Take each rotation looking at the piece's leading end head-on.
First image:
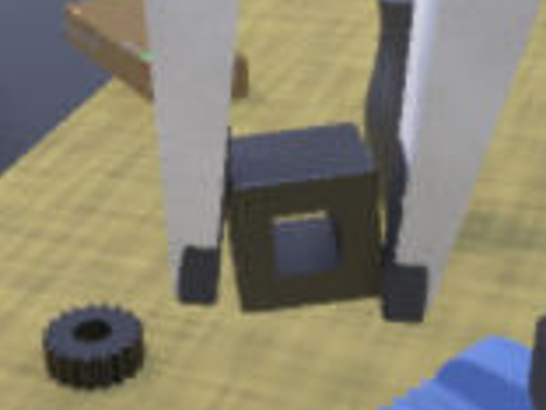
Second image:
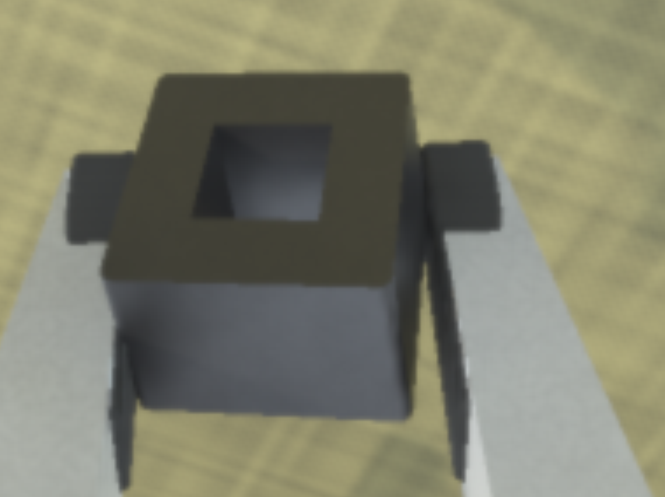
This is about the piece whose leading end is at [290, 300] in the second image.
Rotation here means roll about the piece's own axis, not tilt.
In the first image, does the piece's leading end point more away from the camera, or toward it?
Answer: Toward
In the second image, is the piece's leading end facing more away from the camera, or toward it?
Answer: Away
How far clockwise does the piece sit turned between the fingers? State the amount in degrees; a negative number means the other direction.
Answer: -9.6
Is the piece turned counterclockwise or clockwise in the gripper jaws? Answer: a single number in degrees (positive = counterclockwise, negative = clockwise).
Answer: 9.6
